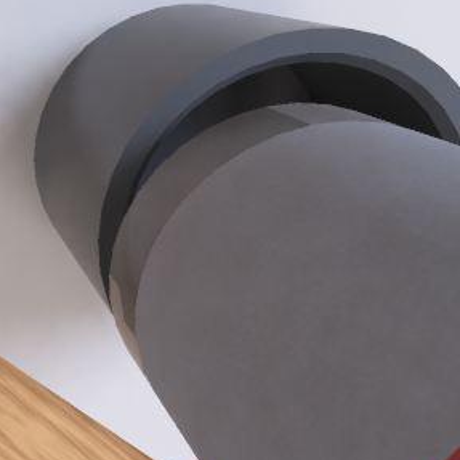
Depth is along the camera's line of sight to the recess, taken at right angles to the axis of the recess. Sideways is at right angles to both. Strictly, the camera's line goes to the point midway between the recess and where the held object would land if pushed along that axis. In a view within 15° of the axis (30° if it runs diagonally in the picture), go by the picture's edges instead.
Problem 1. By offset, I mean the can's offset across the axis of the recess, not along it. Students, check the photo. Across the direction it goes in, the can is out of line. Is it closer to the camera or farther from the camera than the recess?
Closer
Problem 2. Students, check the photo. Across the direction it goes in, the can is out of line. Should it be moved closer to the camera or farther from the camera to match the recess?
Farther
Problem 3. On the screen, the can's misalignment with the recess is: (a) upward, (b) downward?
(b) downward
